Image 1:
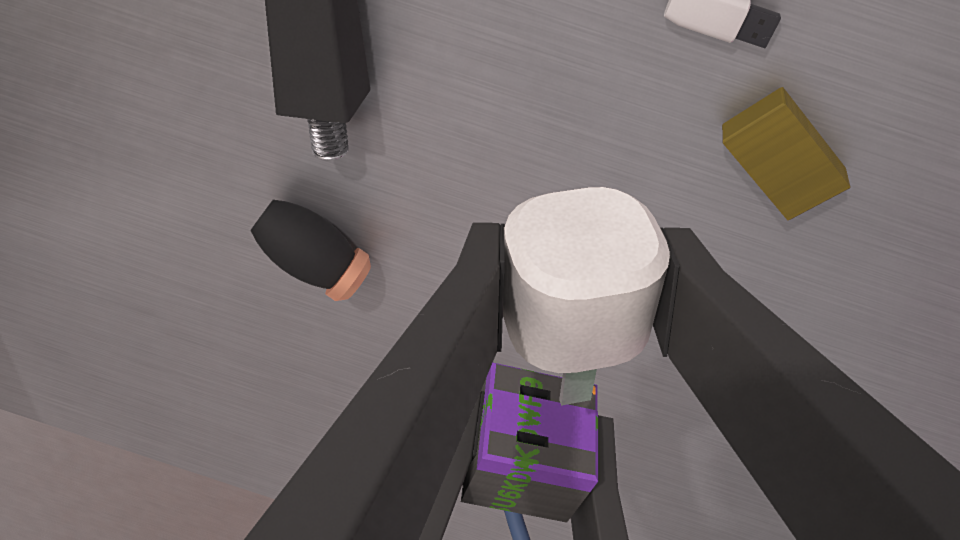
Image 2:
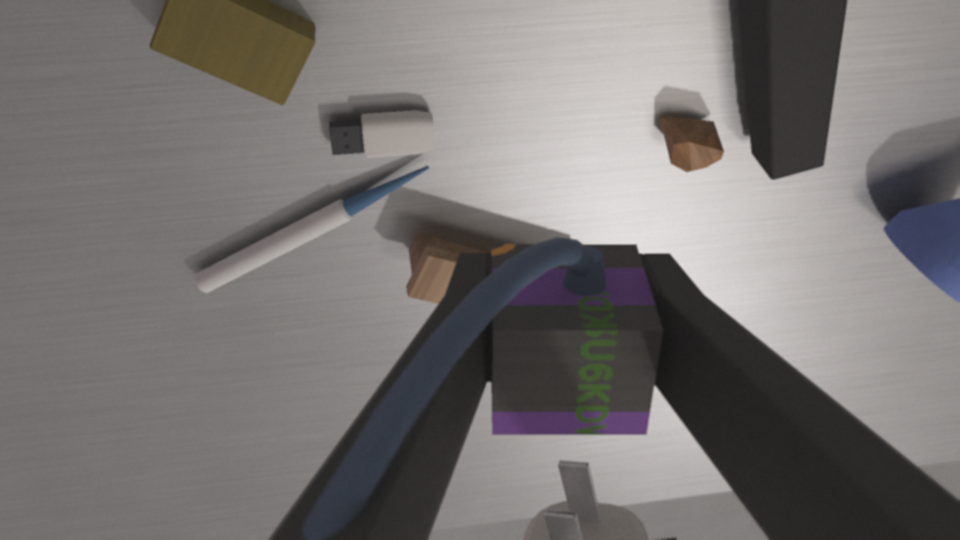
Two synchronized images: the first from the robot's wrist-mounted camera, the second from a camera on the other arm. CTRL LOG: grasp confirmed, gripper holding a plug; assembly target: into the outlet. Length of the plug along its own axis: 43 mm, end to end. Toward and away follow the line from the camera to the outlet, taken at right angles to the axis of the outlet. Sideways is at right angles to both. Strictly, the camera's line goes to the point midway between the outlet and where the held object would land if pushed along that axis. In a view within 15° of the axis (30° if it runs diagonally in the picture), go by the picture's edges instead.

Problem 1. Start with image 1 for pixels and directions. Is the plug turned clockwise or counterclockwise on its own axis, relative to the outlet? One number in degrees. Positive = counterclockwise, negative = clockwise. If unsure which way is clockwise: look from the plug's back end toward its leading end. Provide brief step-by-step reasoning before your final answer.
Across its leading end, its midline runs from (551, 378) to (580, 373)
Matched to the outlet, that would run from (551, 374) to (581, 376)
So it's rolled about 17° counterclockwise
Answer: +17
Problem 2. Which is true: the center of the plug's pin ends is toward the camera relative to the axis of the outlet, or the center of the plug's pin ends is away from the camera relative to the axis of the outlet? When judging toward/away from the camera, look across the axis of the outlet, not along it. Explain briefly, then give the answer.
Image 1: leading end at (566, 375), outlet at (533, 415)
Image 2: leading end at (566, 486), outlet at (575, 388)
Let g be the gap along the axis, d the offset away from image 1's camera, and s the offset to the right in image 1
s ≈ 2.0 mm
In image 1 it looks 10.6 mm out along the axis: 0.57 g + 0.82 d - 0.01 s = 10.6
In image 2 it looks 19.8 mm out along the axis: 0.75 g - 0.57 d + 0.34 s = 19.8
Solving: g = 23.1 mm, d = -3.1 mm
Answer: toward
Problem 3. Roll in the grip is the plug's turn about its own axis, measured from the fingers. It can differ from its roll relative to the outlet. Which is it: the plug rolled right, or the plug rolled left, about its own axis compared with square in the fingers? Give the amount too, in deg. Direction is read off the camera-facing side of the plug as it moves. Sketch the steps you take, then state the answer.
Across its leading end, its midline runs from (551, 378) to (580, 373)
Square in the fingers, that would run from (551, 375) to (581, 376)
So it's rolled about 14° right
Answer: right, 14 degrees
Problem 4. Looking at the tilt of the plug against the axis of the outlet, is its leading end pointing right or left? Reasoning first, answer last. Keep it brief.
Leading end at (566, 375)
30 mm back along its center line: (579, 282)
If it were straight, that would be at (615, 288)
The difference has a component of 34.2 px left
At about 5.5 px/mm, that's 34.2 / 5.5 = 6.2 mm
Its back end leans asin(6.2 / 30) = 12° that way, so its leading end points right
Answer: right
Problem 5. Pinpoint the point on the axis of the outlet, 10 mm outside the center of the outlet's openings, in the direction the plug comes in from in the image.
(546, 393)
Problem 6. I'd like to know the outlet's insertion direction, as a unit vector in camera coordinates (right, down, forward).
[-0.23, 0.63, 0.74]
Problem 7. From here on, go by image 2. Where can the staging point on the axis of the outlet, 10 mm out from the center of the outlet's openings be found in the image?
(572, 426)
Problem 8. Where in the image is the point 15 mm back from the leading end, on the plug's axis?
(578, 534)
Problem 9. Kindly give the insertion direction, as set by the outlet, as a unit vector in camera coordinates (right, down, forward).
[0.00, -0.83, -0.55]
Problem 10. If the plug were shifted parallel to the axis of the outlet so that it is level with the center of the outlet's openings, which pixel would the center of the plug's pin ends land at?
(573, 401)
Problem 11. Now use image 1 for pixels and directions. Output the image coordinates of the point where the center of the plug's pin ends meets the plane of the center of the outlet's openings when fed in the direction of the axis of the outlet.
(536, 429)
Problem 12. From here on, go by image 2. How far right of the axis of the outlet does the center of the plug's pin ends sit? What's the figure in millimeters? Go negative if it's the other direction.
-0.1
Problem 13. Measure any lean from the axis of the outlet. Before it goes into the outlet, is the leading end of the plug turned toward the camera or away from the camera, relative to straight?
toward
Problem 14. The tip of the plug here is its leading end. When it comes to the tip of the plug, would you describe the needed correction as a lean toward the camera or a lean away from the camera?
Away
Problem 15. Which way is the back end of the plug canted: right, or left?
It's canted right.
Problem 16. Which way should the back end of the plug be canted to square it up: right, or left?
It should be canted left.
